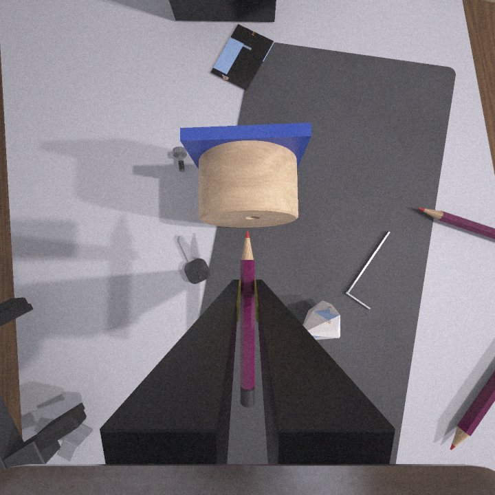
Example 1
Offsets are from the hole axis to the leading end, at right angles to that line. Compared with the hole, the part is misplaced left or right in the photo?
Left
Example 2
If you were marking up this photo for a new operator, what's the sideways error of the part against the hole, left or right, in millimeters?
Left, 4.3 mm
